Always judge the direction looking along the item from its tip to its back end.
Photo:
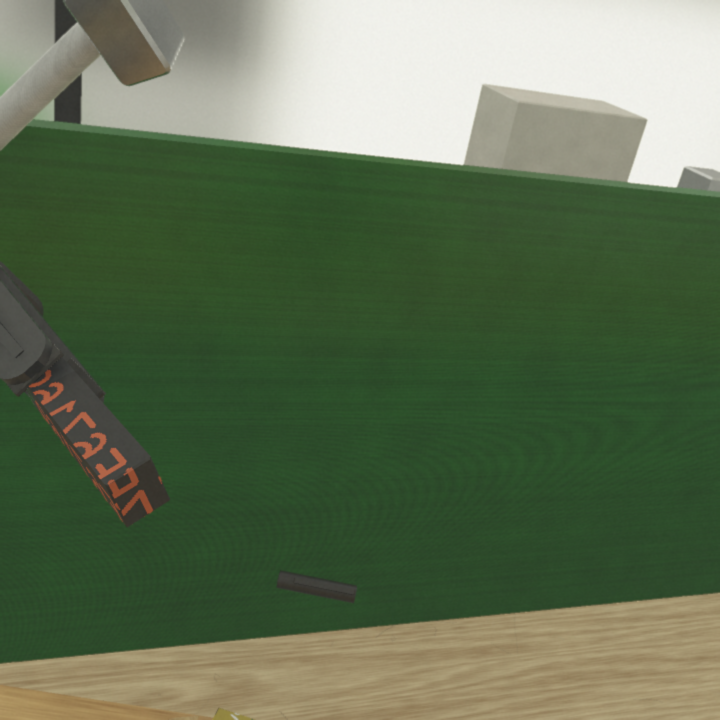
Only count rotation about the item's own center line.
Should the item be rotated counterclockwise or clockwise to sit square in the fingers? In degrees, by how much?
Counterclockwise, 17°
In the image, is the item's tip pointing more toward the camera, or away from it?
Toward
